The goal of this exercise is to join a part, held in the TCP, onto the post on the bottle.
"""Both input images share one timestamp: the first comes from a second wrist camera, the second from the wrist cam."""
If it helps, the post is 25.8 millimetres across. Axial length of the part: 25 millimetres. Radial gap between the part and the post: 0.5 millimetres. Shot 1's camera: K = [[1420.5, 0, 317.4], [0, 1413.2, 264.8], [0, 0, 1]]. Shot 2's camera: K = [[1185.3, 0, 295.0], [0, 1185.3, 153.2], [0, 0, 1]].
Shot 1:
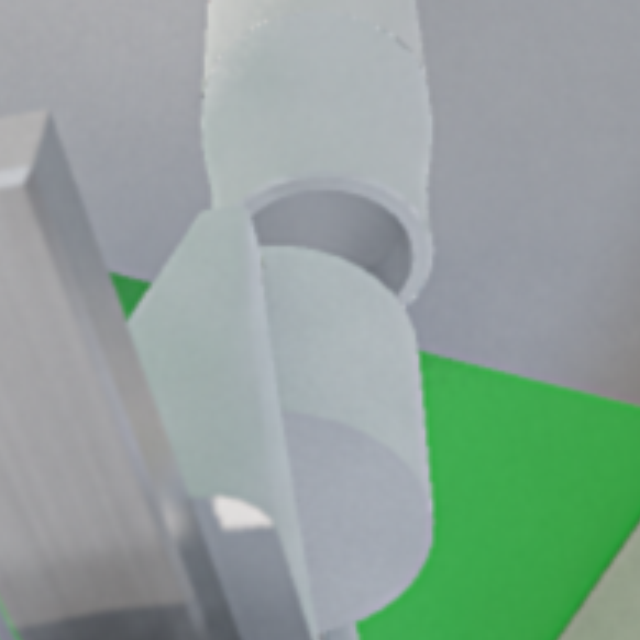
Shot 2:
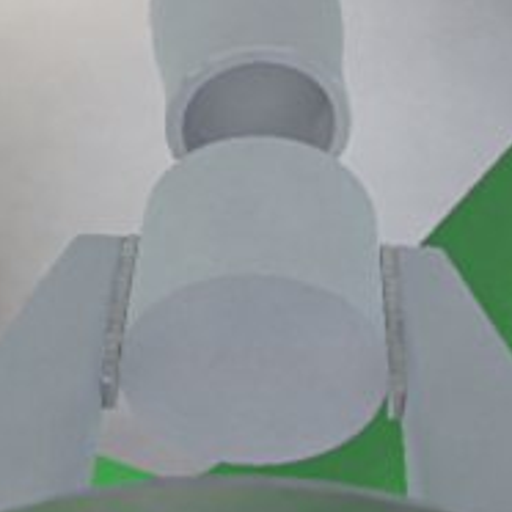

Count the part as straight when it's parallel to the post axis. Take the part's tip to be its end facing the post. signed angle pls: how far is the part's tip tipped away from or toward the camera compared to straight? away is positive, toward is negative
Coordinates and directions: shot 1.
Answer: +5°
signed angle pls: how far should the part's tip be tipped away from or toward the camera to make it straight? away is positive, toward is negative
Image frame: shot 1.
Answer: -5°
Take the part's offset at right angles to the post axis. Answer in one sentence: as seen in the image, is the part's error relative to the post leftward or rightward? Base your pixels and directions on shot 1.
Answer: Its error is leftward.
